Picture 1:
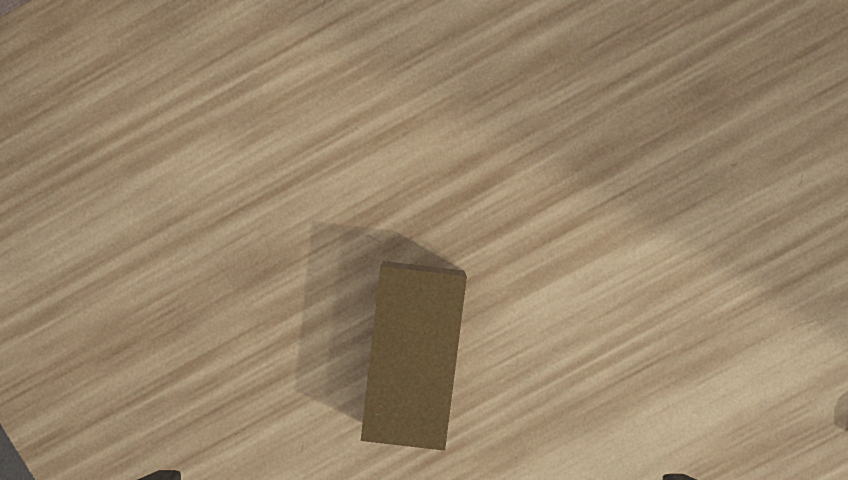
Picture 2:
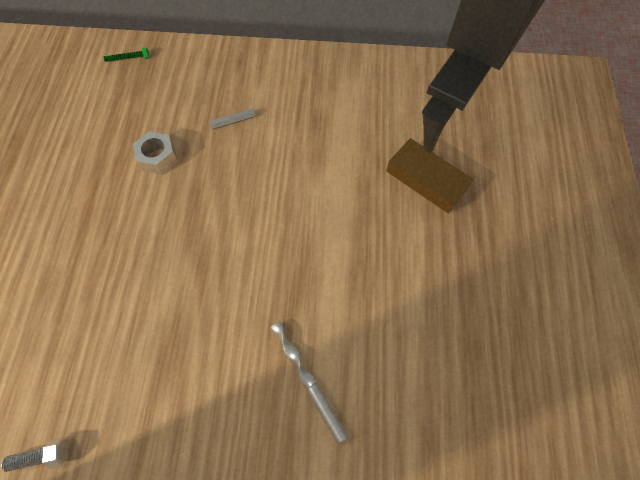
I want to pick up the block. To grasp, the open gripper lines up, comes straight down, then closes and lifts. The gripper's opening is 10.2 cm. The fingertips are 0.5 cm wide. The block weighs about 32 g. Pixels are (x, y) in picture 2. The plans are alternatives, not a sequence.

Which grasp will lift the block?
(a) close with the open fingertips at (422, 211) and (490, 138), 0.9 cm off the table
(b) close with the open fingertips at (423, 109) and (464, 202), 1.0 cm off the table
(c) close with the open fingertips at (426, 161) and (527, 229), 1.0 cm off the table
(a)

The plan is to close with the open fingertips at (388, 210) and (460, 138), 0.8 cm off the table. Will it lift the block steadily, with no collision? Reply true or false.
true

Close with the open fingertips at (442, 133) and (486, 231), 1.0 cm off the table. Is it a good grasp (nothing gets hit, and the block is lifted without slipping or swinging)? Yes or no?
No

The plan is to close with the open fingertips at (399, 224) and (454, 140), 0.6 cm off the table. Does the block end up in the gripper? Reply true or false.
true

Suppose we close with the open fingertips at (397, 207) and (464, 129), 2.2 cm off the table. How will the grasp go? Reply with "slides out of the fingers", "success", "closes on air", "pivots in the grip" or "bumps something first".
closes on air

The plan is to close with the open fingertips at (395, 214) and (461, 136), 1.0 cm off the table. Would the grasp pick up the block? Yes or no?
Yes

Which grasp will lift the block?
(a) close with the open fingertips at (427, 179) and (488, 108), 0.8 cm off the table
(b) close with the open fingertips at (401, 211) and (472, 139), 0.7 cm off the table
(b)

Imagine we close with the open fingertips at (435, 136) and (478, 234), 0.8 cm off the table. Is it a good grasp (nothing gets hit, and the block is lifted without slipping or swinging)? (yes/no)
no

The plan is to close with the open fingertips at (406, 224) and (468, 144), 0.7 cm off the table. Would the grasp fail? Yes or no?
No
